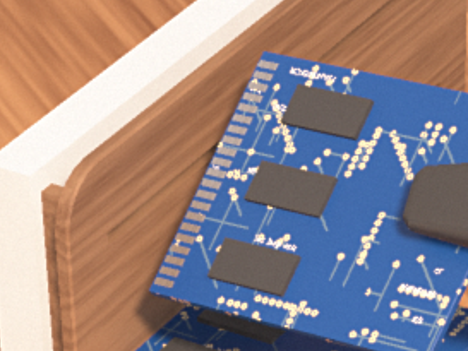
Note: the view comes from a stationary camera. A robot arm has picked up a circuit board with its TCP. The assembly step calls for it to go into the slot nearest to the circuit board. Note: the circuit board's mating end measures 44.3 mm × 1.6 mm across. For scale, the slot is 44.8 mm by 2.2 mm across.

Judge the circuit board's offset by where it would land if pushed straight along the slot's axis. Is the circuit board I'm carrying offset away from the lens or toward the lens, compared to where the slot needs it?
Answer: It's offset toward the lens.

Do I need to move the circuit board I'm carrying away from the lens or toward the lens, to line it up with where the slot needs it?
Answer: I need to move it away from the lens.

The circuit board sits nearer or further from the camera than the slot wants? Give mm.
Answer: Nearer, 8 mm.

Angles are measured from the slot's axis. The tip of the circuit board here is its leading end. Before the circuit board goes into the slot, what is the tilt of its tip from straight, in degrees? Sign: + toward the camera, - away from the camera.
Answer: -8°

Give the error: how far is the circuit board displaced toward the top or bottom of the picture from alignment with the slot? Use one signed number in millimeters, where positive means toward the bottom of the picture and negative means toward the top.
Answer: -2 mm

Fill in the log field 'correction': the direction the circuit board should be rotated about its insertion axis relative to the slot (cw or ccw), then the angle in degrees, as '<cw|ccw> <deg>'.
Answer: cw 36

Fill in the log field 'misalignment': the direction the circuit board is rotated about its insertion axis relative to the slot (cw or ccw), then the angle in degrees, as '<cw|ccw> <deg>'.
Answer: ccw 36

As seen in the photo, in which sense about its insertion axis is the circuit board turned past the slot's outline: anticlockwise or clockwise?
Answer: anticlockwise

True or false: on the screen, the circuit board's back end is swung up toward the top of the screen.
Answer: True

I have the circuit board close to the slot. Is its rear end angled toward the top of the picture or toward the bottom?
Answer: Top
